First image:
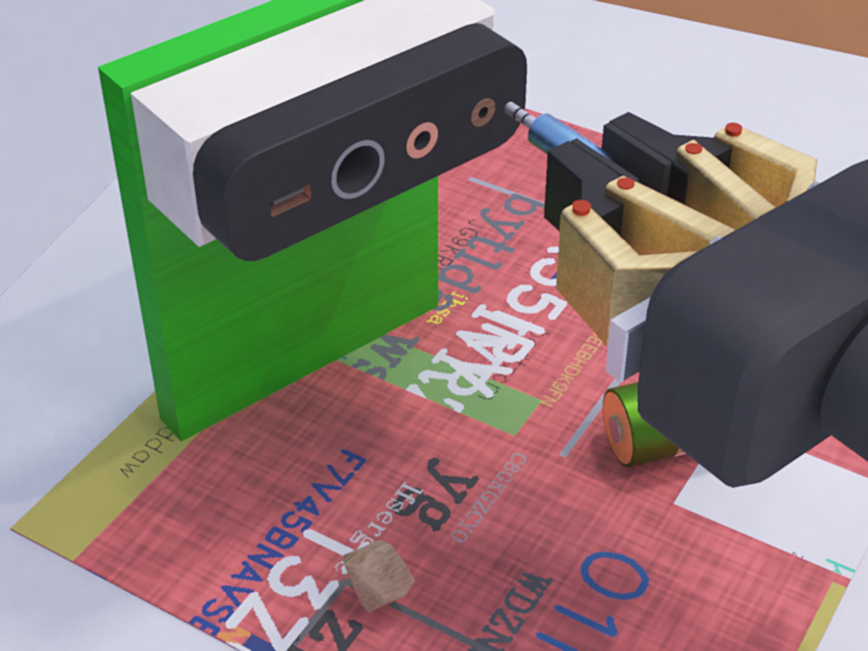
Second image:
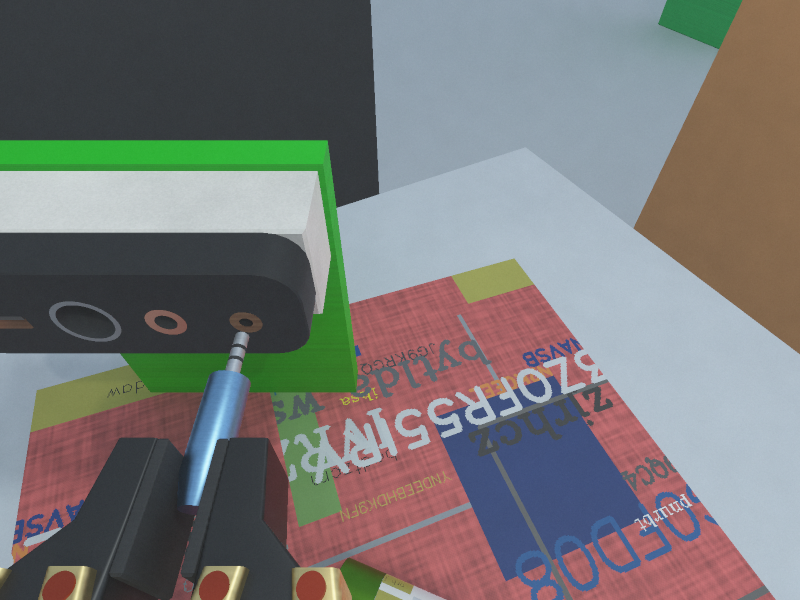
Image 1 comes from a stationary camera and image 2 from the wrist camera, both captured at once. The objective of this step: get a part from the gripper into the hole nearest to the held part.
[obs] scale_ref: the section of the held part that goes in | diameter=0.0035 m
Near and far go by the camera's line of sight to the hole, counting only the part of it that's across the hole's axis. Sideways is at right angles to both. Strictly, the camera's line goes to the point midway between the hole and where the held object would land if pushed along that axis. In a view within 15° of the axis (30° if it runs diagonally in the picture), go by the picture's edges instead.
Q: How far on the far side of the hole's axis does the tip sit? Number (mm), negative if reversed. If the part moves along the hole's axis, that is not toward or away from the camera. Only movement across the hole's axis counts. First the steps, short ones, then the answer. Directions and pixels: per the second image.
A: The second image: tip at [242, 334], hole at [246, 322]
The first image: tip at [507, 106], hole at [483, 112]
Let g be the gap along the axis, d the offset away from the second image's camera, and s the offset to the right in the second image
s ≈ 0.0 mm
In the second image it looks 3.2 mm out along the axis: 0.81 g + 0.59 d = 3.2
In the first image it looks -5.2 mm across the axis (down is positive): 0.92 d - 0.39 s = -5.2
Solving: g = 8.1 mm, d = -5.7 mm
Answer: -5.7
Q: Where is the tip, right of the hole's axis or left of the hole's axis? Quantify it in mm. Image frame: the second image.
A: 0.0 mm
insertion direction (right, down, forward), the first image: [-0.62, -0.52, 0.58]
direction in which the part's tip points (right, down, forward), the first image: [-0.62, -0.53, 0.58]
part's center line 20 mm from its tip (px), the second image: [223, 403]
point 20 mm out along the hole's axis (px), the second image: [228, 385]
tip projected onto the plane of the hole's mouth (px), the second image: [249, 310]
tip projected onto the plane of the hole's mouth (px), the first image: [489, 94]
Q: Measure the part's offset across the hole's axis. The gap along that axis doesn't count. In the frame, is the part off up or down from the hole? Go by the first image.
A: up
